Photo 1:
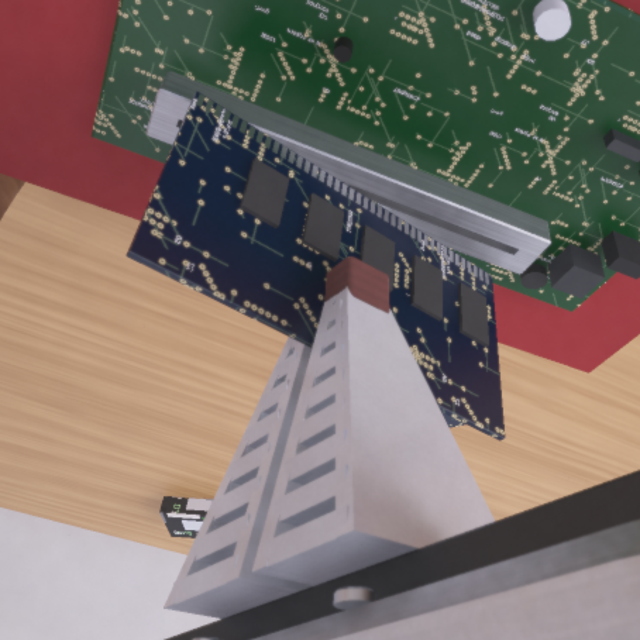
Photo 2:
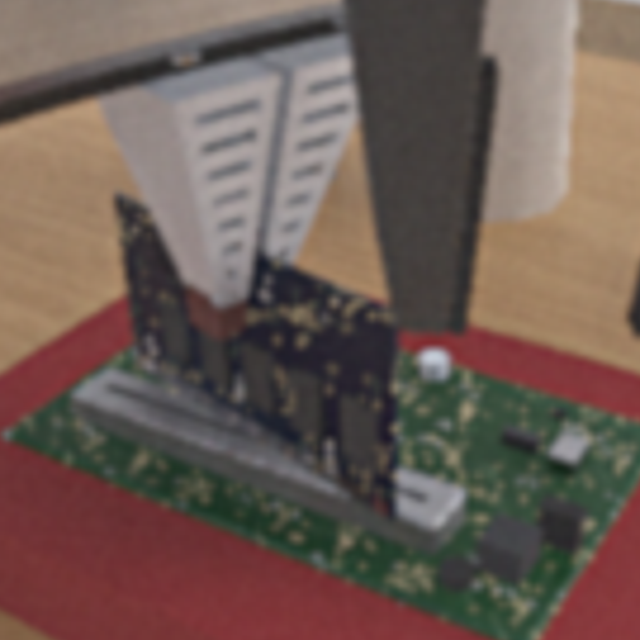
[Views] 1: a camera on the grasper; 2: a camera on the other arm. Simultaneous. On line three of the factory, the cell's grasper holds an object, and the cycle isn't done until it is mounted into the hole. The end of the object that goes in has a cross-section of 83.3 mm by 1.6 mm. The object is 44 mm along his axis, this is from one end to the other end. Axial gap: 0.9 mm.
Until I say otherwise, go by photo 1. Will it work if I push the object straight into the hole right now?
No. Turn the object 14° counterclockwise, as seen from its rear end. Then slide it straight in.
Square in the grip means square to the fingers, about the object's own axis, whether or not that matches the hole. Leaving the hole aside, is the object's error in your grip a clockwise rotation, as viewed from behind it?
No
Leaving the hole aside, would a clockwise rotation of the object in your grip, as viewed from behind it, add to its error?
No
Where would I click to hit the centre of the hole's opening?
[358, 192]
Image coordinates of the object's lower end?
[358, 194]
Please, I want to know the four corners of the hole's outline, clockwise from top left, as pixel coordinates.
[184, 121], [515, 247], [509, 253], [181, 129]
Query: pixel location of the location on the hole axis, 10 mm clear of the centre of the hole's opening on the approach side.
[355, 223]
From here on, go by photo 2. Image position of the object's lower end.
[251, 433]
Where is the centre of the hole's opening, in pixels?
[251, 437]
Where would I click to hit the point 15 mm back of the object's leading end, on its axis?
[246, 373]
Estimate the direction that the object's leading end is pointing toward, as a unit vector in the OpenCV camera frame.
[0.04, 0.79, 0.61]
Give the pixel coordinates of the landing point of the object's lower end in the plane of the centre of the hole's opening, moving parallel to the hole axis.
[251, 437]
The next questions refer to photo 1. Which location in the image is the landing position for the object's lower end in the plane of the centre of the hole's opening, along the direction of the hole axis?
[358, 192]
